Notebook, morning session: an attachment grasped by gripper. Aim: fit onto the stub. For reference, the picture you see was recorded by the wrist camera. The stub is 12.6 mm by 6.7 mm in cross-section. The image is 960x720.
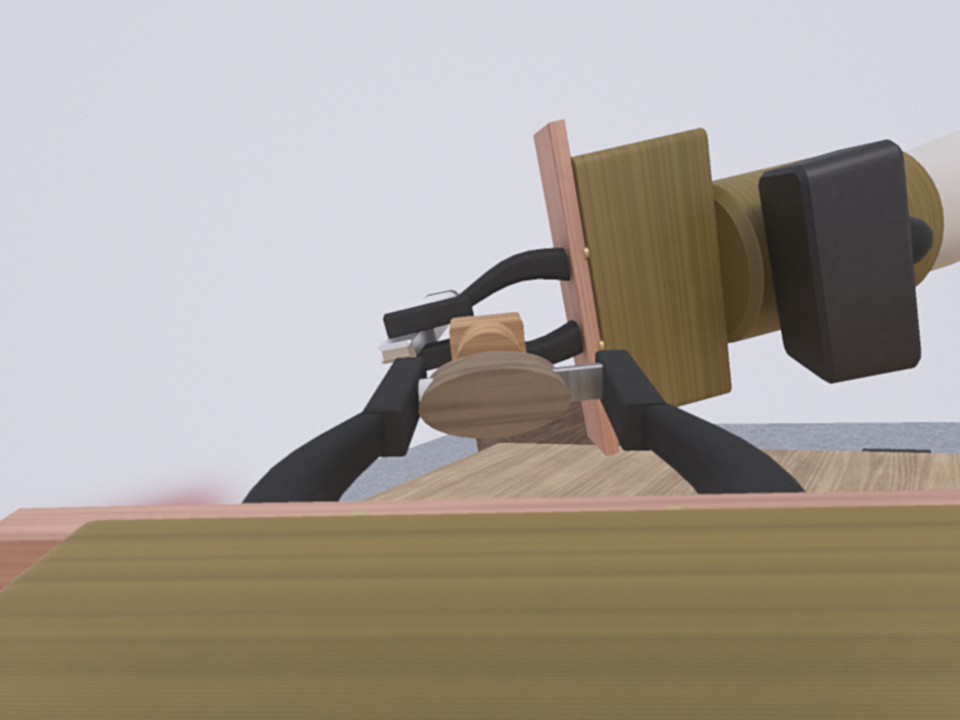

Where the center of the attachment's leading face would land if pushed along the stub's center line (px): (487, 337)
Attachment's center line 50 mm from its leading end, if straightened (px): (466, 393)
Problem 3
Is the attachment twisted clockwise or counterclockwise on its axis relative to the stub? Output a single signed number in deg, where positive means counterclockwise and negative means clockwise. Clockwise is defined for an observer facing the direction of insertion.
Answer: -7
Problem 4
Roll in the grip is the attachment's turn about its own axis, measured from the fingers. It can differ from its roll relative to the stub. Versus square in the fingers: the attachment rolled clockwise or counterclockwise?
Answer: Counterclockwise
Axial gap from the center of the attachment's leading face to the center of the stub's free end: 1.5 mm
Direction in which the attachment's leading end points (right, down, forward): [-0.01, -0.28, 0.96]
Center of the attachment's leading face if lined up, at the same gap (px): (394, 354)
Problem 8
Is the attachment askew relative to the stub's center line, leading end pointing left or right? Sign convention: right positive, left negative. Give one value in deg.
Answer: -7
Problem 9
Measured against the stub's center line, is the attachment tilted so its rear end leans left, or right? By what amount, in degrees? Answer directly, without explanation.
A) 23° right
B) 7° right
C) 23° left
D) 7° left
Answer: B
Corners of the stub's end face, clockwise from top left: (379, 350), (408, 344), (411, 356), (383, 362)
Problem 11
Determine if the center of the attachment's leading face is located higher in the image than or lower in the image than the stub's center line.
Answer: Higher
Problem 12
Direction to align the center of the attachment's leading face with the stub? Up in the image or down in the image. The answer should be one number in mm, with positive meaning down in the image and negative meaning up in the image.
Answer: 6.3
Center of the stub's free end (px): (395, 353)
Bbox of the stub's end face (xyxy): [379, 344, 411, 362]
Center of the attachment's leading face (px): (487, 339)
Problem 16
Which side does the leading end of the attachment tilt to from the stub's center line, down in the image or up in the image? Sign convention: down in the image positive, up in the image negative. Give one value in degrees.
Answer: 0
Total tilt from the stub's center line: 7°
